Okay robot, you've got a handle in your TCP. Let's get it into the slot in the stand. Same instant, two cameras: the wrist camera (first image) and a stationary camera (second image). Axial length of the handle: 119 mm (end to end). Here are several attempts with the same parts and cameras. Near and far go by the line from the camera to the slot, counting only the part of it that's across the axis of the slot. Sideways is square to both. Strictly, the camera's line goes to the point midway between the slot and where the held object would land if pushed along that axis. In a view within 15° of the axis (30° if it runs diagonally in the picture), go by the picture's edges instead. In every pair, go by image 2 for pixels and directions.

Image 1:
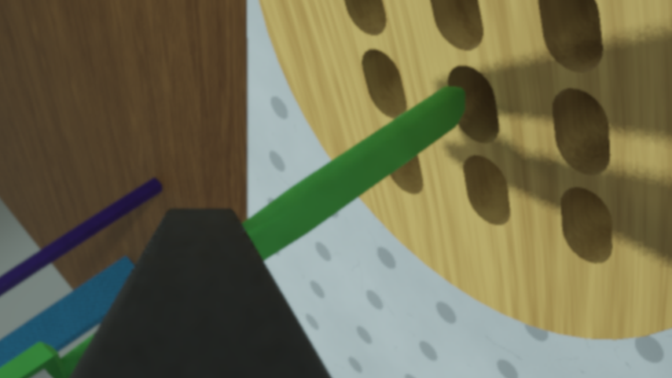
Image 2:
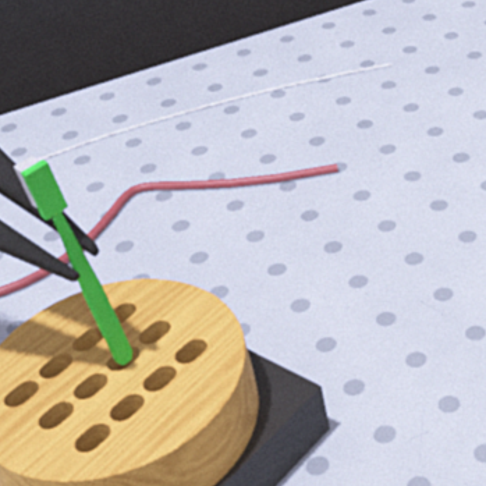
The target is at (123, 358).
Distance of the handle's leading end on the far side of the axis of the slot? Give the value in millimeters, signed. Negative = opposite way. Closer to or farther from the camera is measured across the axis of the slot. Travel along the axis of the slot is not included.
-2.9
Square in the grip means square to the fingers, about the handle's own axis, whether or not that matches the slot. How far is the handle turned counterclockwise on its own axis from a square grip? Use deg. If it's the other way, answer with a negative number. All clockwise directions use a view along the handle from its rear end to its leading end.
-7
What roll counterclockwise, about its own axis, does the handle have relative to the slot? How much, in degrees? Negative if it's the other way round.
-10

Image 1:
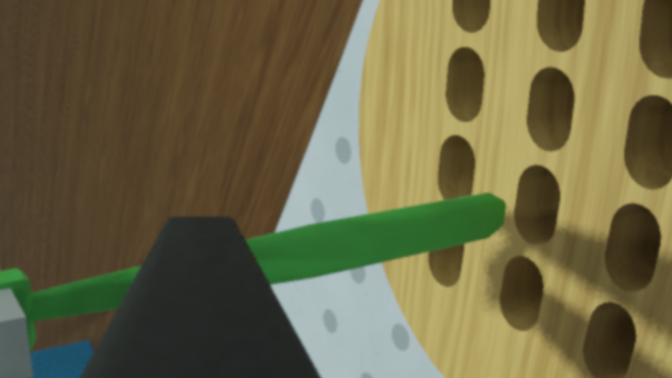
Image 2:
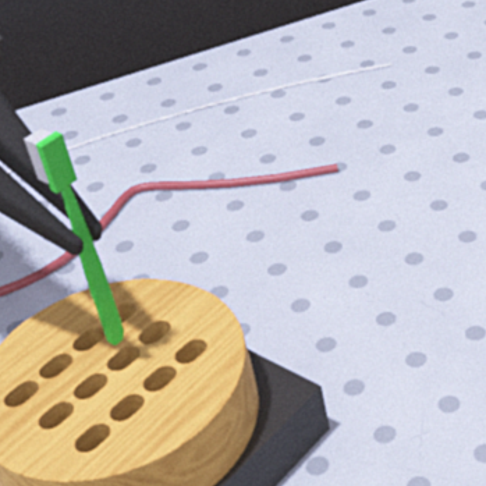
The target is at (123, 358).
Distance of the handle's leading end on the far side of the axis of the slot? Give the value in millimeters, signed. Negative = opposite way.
0.0
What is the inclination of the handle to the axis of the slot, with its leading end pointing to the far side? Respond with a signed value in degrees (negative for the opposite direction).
0
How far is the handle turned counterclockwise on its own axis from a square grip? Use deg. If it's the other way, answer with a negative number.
0
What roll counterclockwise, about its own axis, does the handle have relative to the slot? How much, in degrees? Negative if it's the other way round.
0

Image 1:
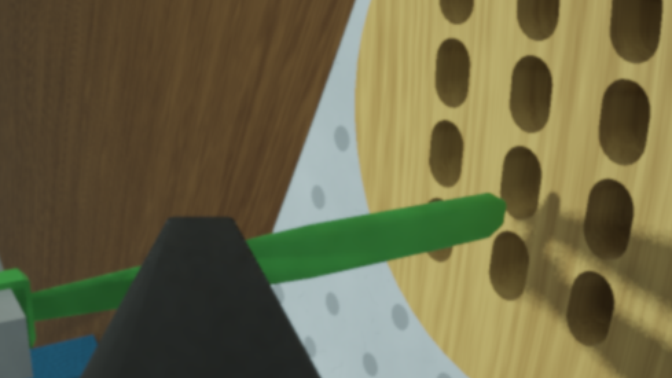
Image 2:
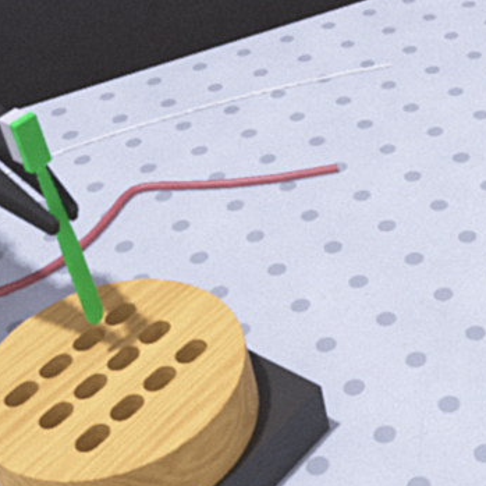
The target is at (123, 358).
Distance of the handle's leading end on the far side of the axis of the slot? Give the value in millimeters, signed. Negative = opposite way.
10.0
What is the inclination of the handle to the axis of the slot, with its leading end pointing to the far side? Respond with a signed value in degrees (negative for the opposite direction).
1
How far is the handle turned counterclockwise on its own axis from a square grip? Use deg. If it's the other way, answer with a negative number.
0
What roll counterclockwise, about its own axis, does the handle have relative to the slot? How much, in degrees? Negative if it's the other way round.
0

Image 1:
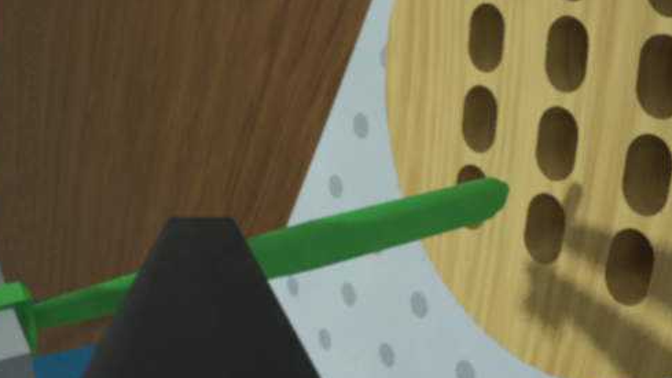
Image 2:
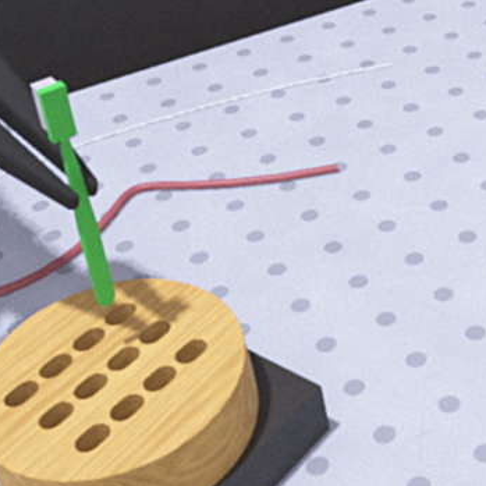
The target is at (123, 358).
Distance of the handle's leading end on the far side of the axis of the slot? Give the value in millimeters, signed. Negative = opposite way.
10.4
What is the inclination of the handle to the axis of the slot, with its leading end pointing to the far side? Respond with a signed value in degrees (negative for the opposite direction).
-2
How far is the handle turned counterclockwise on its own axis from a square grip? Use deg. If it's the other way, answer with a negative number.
-14
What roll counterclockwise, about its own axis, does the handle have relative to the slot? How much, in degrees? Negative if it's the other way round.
-15

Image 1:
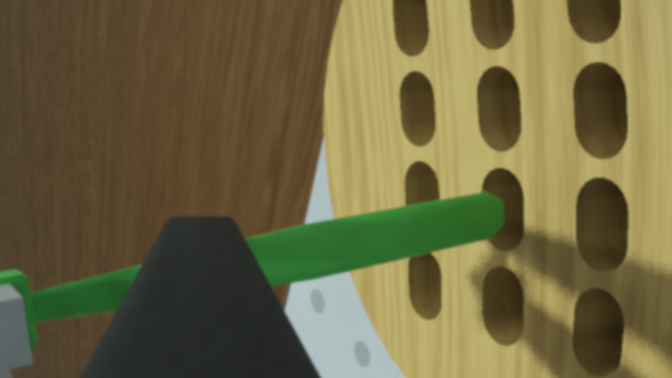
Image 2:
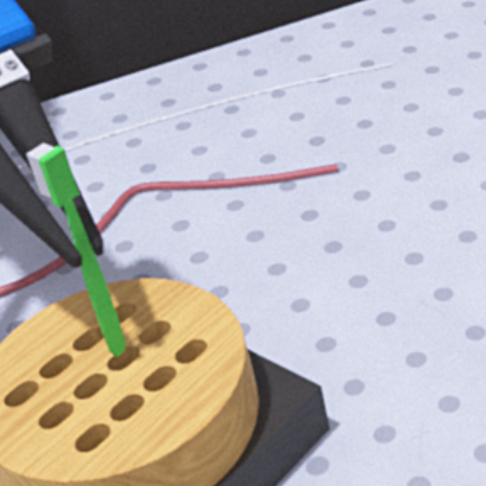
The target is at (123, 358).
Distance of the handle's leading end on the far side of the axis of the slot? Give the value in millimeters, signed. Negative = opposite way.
1.6
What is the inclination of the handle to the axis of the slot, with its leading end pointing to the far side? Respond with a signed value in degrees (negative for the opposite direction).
0
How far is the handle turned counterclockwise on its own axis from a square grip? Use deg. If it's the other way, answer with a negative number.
12
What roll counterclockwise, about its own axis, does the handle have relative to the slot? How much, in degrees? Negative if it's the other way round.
0

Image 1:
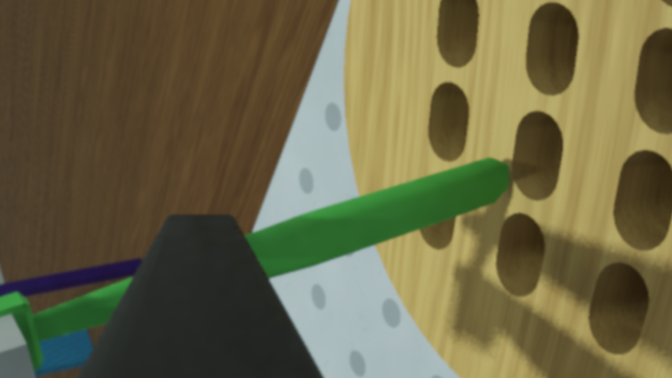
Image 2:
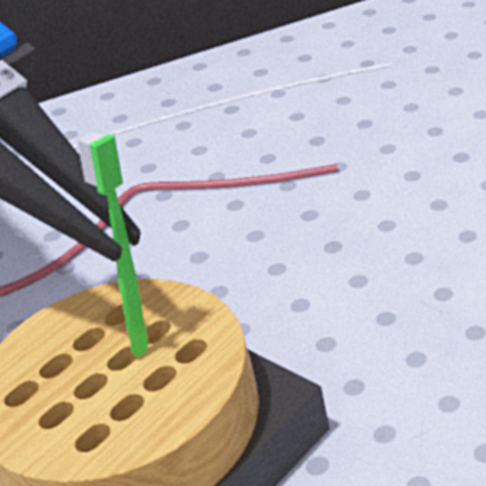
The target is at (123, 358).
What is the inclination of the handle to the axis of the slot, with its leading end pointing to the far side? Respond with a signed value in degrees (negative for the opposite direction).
-4
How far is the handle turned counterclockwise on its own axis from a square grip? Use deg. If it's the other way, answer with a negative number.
0
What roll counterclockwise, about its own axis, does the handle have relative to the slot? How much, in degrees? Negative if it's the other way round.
1
